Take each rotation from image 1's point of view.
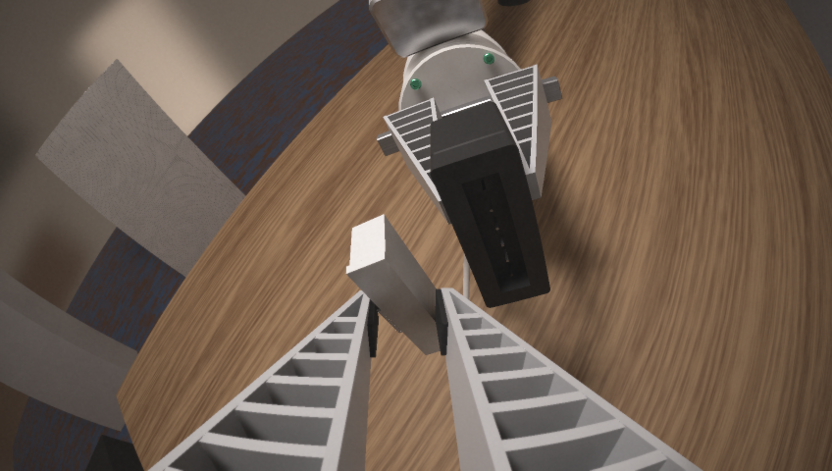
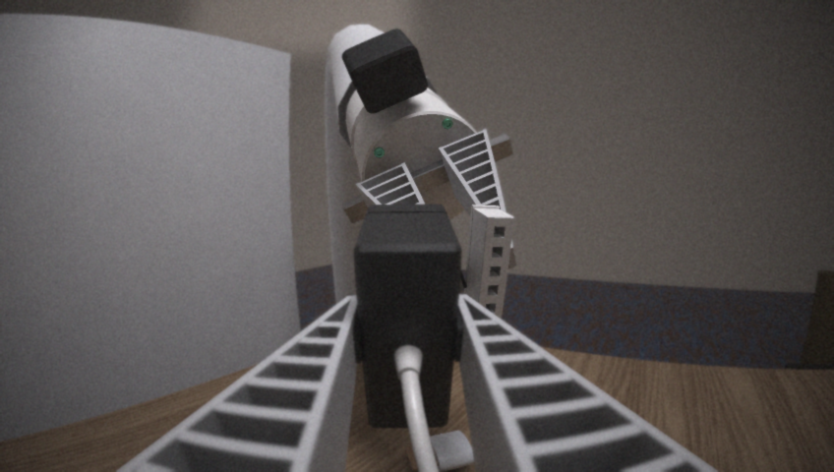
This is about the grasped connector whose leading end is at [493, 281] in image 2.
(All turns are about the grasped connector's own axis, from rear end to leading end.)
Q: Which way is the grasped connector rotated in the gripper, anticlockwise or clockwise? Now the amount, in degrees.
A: Anticlockwise, 25°
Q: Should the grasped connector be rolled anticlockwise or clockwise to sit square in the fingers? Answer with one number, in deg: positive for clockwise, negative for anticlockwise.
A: +25
